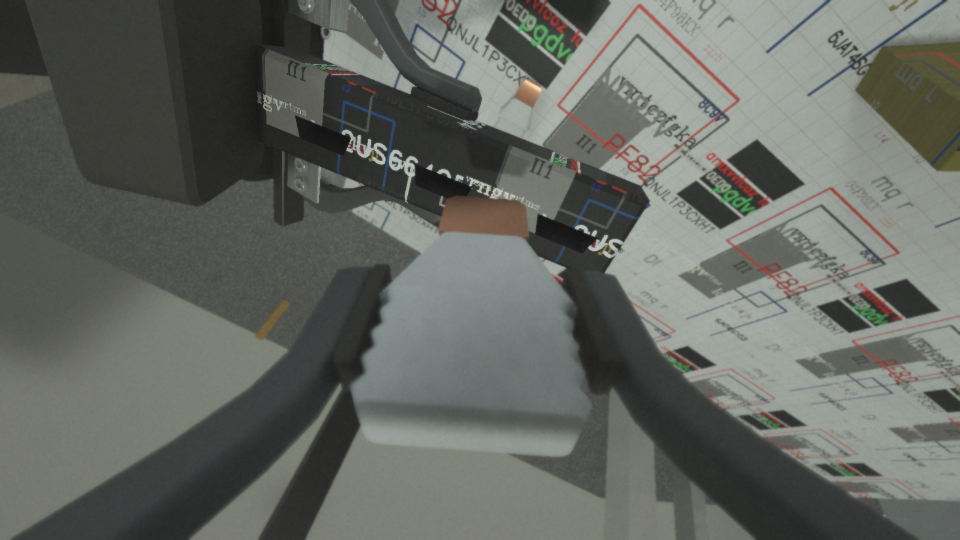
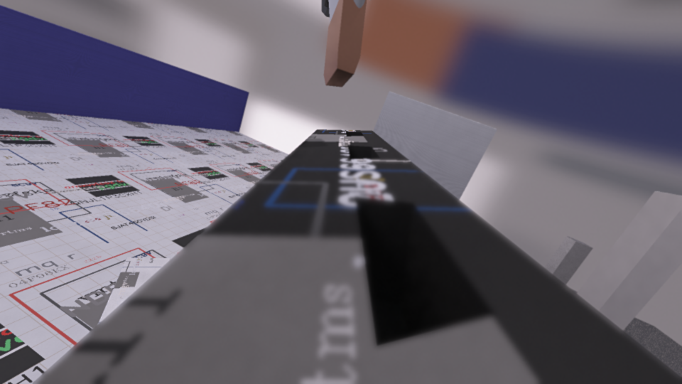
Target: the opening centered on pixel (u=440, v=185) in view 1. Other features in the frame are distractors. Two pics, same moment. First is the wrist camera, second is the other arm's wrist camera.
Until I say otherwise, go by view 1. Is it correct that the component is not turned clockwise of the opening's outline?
Yes

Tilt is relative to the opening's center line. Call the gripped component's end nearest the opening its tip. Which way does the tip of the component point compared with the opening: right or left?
Left

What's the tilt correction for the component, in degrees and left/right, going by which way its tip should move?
10.7° right

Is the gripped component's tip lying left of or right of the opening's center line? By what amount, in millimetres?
16.2 mm right

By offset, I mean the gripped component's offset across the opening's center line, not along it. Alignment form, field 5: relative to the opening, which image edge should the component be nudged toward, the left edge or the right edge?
Left edge

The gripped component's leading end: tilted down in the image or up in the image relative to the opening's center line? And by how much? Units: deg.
9.1° up

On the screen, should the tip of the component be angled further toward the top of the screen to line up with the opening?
No
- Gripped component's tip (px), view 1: [485, 206]
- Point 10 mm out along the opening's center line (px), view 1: [427, 195]
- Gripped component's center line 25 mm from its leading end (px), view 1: [480, 276]
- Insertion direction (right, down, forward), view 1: [0.24, -0.47, 0.85]
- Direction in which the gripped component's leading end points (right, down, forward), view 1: [0.05, -0.62, 0.78]
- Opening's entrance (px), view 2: [362, 151]
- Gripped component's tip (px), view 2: [339, 79]
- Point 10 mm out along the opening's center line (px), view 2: [364, 101]
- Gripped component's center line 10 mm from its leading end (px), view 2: [343, 37]
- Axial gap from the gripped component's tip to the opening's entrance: 15.4 mm
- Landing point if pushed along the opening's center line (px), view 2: [338, 141]
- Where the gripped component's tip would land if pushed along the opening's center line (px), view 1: [498, 188]

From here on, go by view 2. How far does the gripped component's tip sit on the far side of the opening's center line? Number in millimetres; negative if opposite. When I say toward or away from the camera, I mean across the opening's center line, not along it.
15.1

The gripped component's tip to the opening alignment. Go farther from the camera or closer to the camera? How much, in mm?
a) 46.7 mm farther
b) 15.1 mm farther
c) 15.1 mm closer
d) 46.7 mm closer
c
